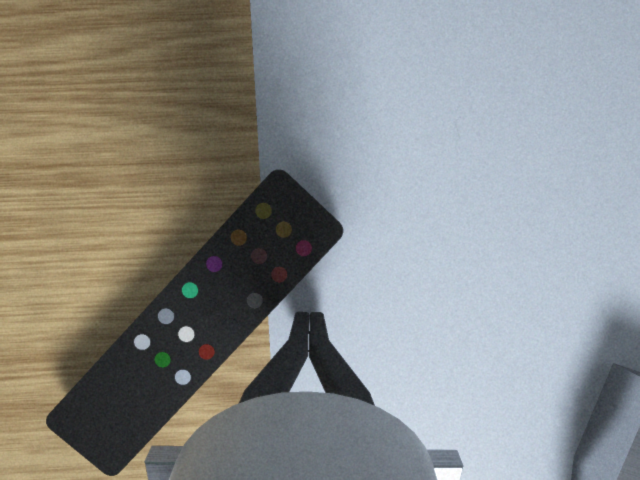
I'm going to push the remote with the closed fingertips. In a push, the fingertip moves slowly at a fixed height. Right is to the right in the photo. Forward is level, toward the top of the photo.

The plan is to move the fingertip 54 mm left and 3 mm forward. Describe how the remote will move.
It slides, and turns counterclockwise by about 5° (seen from above).

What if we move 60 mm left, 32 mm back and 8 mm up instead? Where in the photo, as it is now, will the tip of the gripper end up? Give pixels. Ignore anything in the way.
(180, 395)

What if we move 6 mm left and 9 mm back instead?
(297, 341)
